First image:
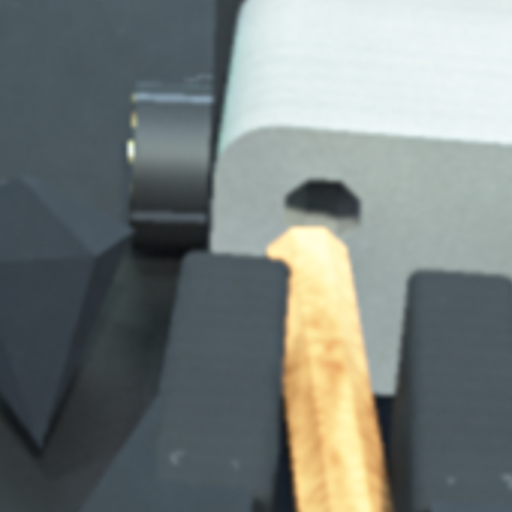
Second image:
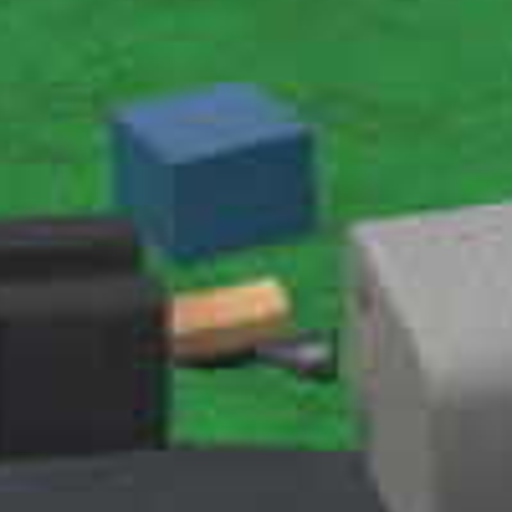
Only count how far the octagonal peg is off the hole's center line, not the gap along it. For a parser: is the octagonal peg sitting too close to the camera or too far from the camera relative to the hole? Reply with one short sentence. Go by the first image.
It is too close to the camera.
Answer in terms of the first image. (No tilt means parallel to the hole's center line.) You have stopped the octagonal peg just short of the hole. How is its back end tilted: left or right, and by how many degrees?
Right, 7.6°
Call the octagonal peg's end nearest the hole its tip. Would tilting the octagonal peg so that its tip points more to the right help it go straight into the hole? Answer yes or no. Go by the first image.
yes
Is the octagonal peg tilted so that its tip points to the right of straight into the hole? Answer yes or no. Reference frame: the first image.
no
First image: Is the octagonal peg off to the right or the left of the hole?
It's off to the left.
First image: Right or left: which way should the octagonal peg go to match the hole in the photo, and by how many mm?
Right, 1 mm
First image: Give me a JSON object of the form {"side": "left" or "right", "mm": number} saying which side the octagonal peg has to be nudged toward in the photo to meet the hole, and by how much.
{"side": "right", "mm": 1}
